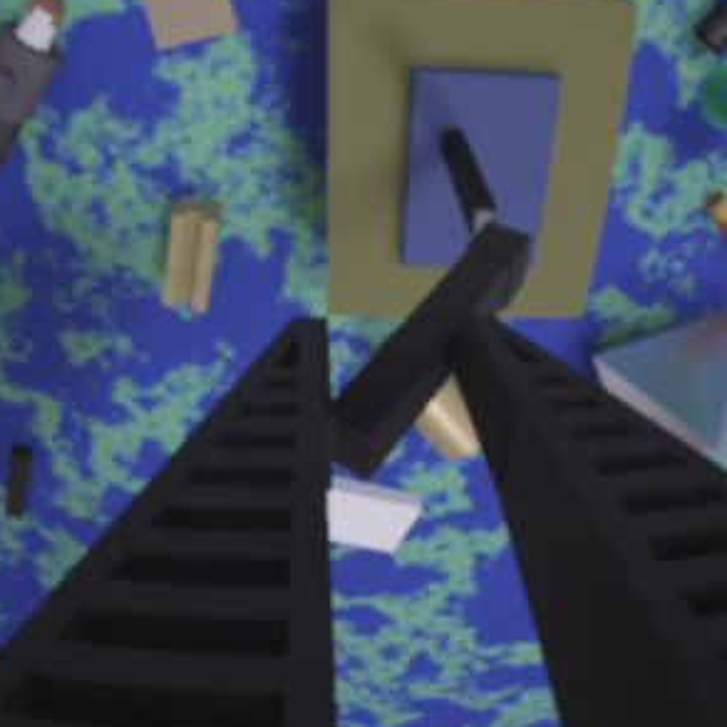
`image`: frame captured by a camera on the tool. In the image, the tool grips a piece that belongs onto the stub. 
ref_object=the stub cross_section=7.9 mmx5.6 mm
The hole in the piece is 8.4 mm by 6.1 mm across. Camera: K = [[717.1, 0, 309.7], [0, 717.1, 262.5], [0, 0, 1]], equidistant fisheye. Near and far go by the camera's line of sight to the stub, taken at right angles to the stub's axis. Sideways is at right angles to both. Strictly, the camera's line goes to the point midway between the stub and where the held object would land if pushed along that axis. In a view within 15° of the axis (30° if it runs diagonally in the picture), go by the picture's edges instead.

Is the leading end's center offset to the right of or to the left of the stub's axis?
right

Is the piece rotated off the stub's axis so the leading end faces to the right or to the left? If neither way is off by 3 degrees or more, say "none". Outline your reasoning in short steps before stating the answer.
Leading end at x=506, y=252
50 mm back along its center line: x=375, y=412
If it were straight, that would be at x=571, y=425
The difference has a component of 183.9 px to the left
At about 6.68 px/mm, that's 183.9 / 6.68 = 27.5 mm
Its tail end leans asin(27.5 / 50) = 33° that way, so its leading end points to the right
So: right

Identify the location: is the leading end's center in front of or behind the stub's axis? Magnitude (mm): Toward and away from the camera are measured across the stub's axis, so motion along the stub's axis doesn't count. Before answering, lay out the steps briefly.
Leading end at x=506, y=252, stub at x=483, y=222
Gap along the axis ≈ 22.5 mm
Pushed straight on, it lands at x=486, y=203
Its miss has a component of 17.0 px toward the viewer
Scale that way ≈ 3.82 px/mm
Offset = 17.0 / 3.82 = 4.5 mm
So: 4.5 mm in front

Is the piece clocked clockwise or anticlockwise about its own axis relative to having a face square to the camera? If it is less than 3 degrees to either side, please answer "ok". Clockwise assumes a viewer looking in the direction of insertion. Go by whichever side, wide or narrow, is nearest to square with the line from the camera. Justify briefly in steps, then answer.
Across its leading end, its midline runs from x=484, y=244 to x=528, y=260
Square to the camera, that would run from x=487, y=237 to x=525, y=267
So it's rolled about 24° anticlockwise
So: anticlockwise
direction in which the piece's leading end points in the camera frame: [0.59, -0.50, 0.63]
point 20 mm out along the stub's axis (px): x=500, y=267
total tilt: 35 degrees
